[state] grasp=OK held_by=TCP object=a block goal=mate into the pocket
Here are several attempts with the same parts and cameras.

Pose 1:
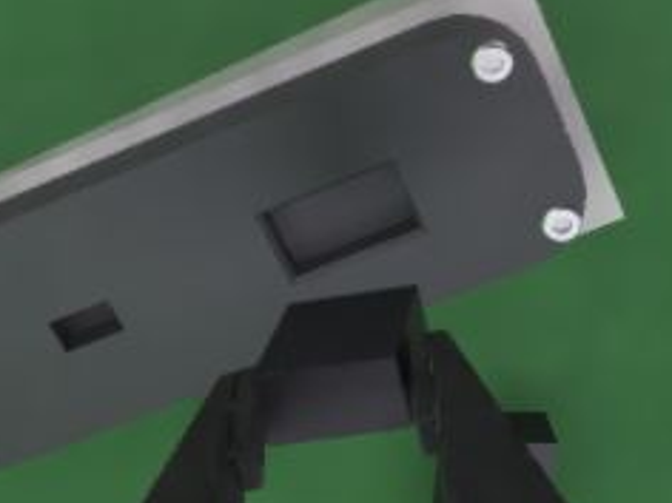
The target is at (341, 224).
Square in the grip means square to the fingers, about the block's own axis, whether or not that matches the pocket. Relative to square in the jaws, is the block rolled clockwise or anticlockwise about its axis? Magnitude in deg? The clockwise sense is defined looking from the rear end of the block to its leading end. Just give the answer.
clockwise, 1°
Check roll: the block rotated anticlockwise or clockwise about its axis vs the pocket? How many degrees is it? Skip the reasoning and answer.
clockwise, 11°
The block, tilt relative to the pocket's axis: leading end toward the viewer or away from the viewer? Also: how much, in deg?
away, 10°
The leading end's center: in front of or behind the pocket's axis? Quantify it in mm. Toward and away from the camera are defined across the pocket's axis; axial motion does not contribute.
behind, 5 mm
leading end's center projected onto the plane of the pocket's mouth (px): (357, 257)

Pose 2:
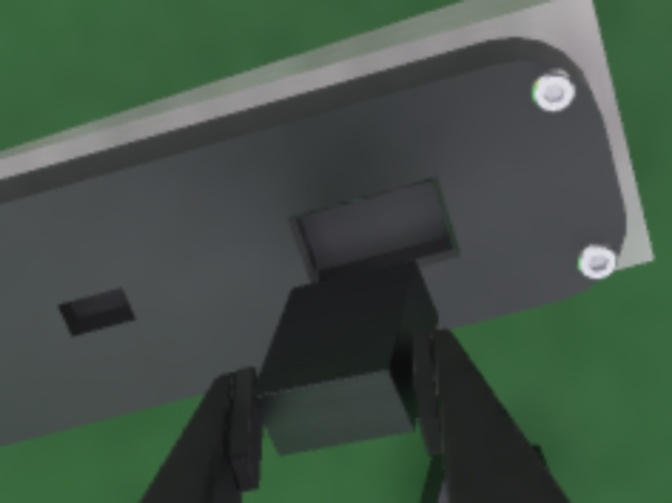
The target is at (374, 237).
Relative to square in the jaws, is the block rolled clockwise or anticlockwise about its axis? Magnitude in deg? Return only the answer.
anticlockwise, 7°
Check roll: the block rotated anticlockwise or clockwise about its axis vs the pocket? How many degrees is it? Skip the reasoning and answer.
anticlockwise, 4°
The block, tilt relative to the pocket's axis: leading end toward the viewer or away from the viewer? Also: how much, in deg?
toward, 3°
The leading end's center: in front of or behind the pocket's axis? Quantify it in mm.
behind, 3 mm
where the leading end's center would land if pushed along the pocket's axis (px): (362, 254)

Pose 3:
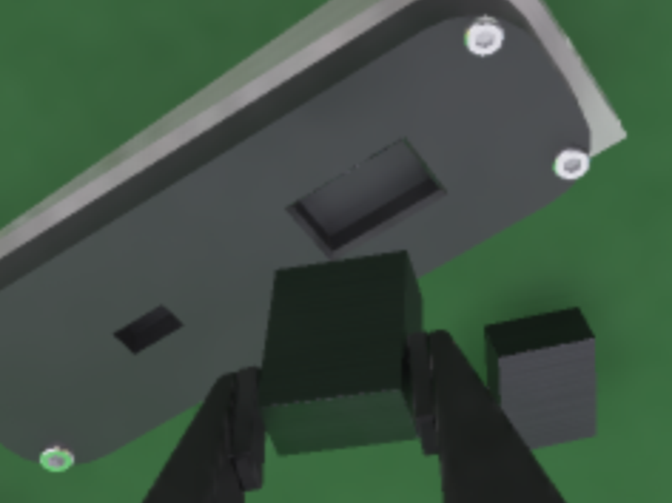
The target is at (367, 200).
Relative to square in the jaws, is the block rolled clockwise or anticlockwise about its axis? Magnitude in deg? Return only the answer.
anticlockwise, 2°
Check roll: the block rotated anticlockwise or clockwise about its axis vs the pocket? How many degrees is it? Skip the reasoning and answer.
clockwise, 18°
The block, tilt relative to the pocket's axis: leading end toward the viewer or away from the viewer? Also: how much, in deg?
toward, 4°
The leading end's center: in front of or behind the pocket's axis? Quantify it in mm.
in front, 9 mm
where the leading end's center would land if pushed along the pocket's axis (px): (327, 160)

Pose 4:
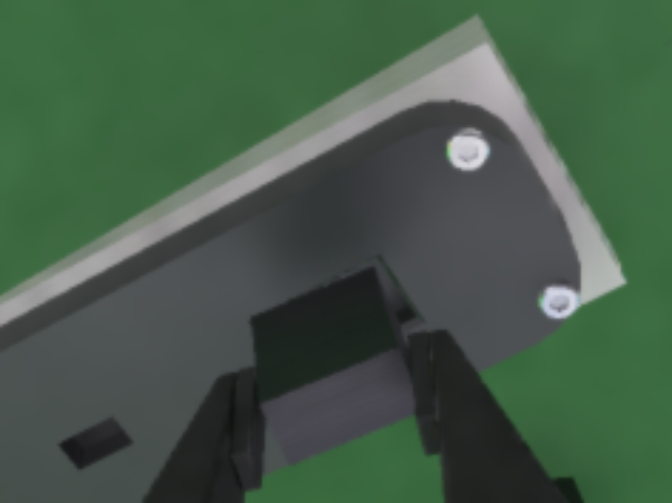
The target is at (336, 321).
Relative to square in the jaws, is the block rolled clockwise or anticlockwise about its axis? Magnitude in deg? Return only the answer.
anticlockwise, 9°
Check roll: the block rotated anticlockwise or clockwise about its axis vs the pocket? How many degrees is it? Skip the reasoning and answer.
clockwise, 9°
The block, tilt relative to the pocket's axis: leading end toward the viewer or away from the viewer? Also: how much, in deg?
away, 6°
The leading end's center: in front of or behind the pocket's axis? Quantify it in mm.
in front, 7 mm
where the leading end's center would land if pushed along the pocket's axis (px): (325, 280)

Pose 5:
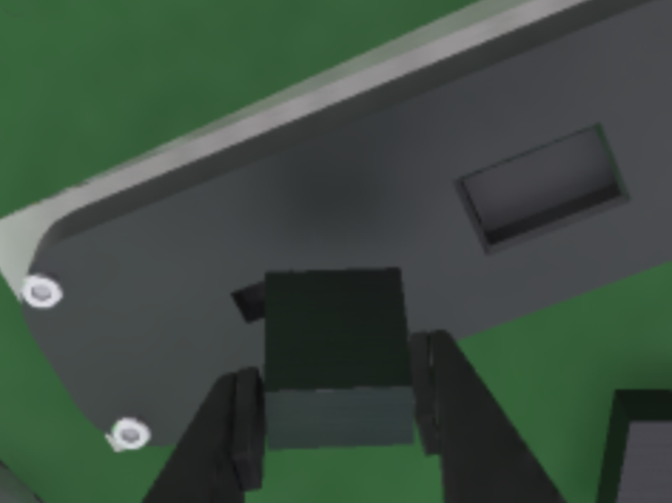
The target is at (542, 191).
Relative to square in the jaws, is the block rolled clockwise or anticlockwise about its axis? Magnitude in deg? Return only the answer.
clockwise, 12°
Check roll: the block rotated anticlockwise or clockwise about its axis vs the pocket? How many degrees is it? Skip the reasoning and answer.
clockwise, 23°
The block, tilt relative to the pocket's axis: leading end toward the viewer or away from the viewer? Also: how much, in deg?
toward, 7°
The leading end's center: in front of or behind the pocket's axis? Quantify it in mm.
behind, 4 mm
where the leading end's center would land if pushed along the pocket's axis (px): (333, 250)

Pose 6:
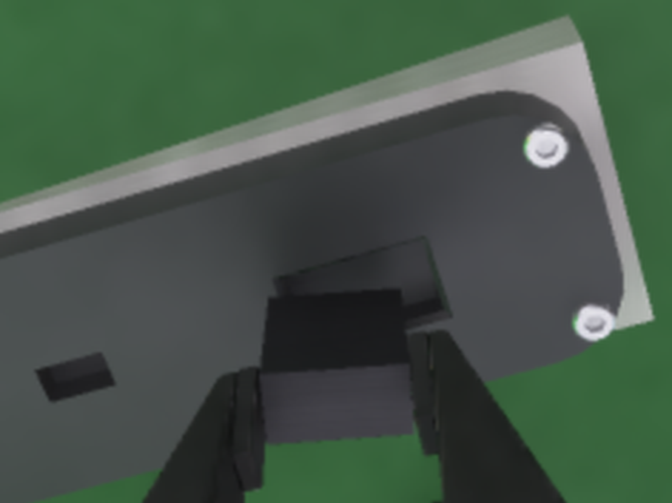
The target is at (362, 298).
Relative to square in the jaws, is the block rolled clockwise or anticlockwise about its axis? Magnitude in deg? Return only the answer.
clockwise, 9°
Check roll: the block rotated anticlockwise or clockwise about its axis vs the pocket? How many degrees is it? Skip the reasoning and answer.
clockwise, 13°
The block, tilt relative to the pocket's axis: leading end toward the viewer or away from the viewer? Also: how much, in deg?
away, 7°
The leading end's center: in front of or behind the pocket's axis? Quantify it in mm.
behind, 2 mm
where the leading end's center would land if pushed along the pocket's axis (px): (337, 313)
